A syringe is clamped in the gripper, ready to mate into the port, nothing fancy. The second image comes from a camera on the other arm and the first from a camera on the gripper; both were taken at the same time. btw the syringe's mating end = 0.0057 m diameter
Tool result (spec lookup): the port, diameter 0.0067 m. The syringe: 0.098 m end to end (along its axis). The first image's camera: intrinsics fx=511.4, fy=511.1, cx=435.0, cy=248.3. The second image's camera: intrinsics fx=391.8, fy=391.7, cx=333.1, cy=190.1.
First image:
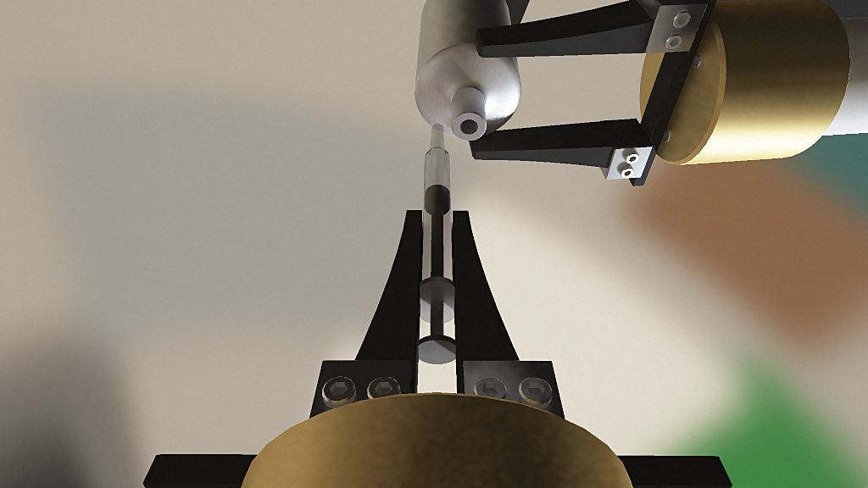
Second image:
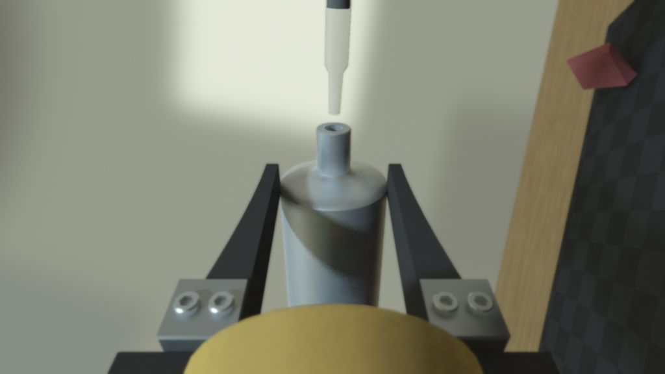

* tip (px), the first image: (437, 128)
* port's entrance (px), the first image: (469, 127)
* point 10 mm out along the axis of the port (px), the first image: (469, 143)
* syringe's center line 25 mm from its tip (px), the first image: (437, 169)
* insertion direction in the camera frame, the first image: [0.02, -0.74, 0.67]
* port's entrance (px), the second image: (333, 127)
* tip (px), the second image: (334, 113)
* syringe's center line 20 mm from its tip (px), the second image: (336, 61)
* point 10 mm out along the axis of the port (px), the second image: (333, 101)
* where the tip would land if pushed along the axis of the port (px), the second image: (334, 117)
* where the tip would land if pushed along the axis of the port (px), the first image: (437, 126)
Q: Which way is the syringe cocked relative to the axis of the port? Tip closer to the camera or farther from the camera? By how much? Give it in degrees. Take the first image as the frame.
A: 2° farther
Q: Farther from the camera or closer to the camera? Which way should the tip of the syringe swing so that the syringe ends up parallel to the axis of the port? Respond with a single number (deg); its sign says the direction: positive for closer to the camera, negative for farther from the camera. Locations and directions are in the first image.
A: 2
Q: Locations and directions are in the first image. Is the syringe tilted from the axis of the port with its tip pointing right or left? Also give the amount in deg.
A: 1° left
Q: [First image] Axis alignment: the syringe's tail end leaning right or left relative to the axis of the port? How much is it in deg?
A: 1° right
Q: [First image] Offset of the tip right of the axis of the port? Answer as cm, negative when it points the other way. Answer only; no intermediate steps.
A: -1.18
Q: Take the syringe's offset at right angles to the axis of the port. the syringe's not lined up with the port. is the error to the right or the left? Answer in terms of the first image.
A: to the left
